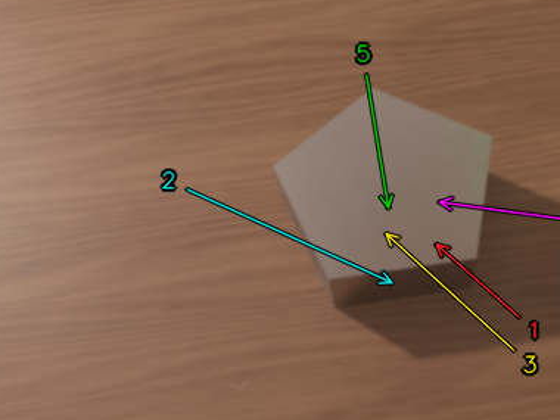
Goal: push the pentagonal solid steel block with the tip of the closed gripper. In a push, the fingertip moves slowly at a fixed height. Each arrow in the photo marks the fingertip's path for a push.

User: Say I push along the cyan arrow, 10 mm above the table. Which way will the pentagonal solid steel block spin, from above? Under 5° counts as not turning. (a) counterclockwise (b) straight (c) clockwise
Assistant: a
